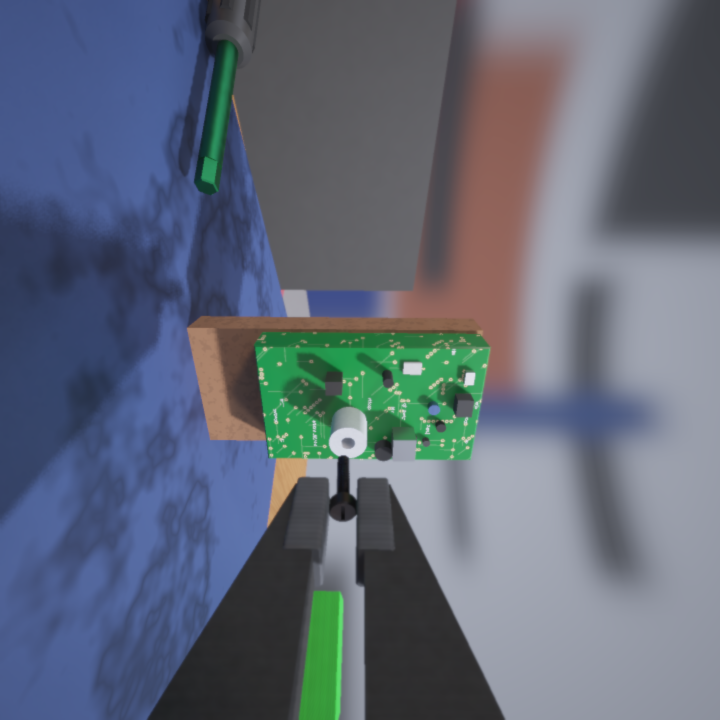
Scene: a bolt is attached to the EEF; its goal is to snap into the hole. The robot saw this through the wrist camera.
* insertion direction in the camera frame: [0.00, -0.43, 0.90]
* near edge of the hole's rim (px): [348, 437]
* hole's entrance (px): [347, 443]
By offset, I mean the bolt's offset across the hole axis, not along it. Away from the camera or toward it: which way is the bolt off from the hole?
toward
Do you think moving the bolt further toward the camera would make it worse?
Yes
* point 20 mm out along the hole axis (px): [345, 484]
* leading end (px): [343, 459]
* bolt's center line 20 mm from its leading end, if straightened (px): [340, 509]
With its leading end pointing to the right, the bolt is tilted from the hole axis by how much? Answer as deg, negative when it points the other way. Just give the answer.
-2
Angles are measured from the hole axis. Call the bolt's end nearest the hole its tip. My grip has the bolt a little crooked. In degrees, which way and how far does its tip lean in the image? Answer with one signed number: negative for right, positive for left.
2°
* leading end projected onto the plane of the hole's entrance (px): [345, 433]
